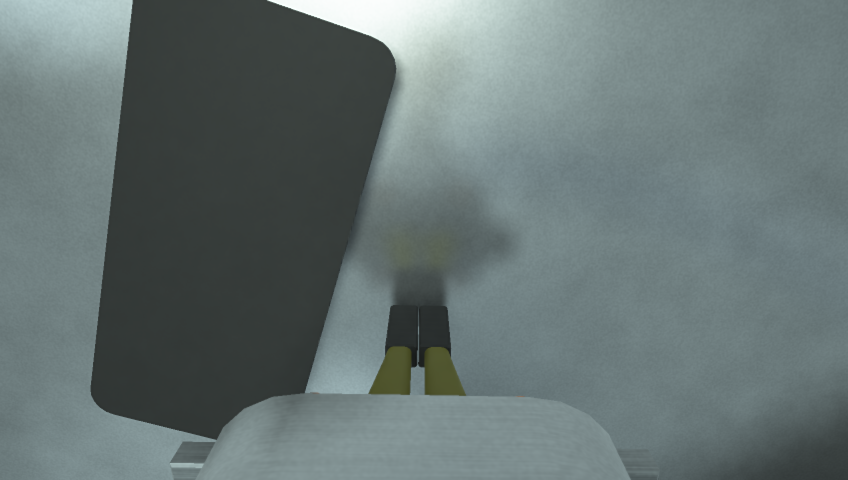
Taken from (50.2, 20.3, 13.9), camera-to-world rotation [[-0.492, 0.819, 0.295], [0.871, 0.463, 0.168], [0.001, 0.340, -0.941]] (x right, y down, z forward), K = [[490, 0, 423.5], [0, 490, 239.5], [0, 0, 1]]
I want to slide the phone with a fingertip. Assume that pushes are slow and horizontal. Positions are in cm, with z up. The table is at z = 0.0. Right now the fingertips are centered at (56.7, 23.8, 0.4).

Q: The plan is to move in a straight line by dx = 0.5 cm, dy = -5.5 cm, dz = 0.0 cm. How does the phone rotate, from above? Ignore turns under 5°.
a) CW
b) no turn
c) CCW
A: b
